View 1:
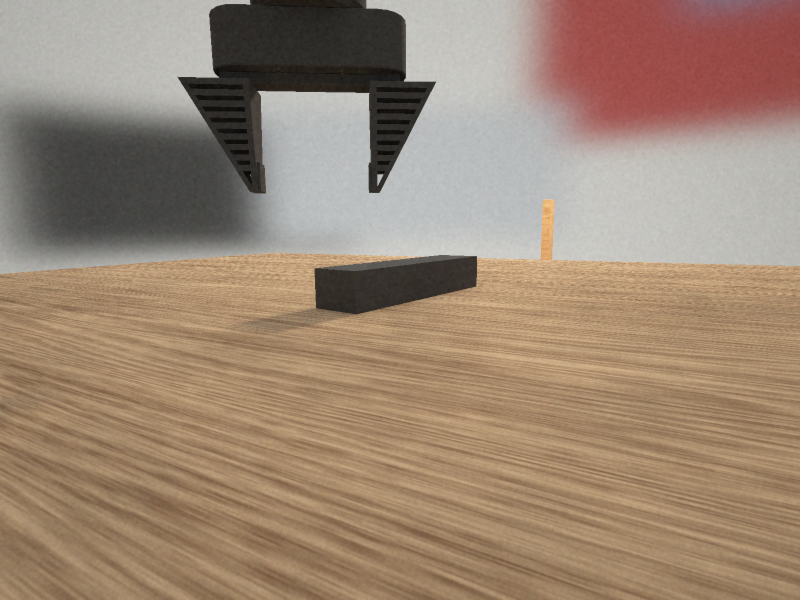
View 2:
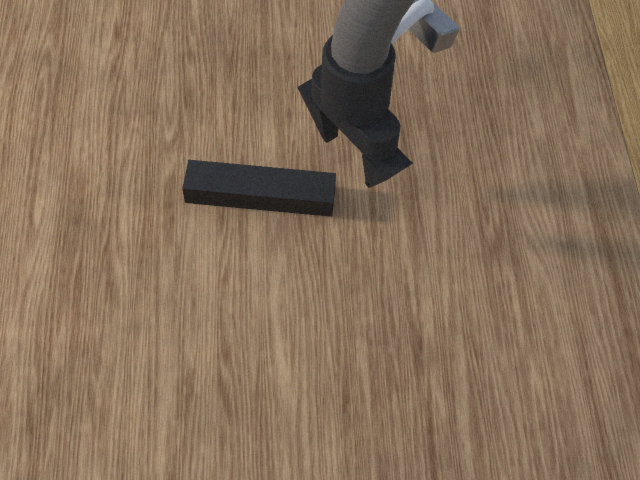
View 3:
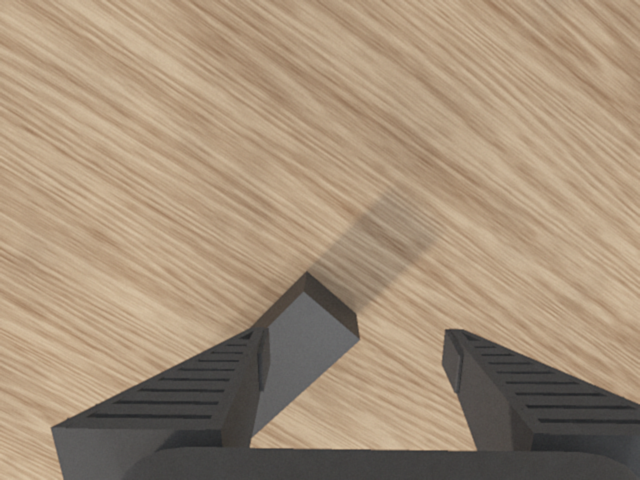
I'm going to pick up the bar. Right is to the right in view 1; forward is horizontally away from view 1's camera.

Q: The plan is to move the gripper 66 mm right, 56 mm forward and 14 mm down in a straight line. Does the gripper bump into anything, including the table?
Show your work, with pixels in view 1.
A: Path of the gripper's tip: [317, 192] to [424, 217]
Height above the table: 74 mm to 60 mm
Nothing is in the way.
Answer: No.
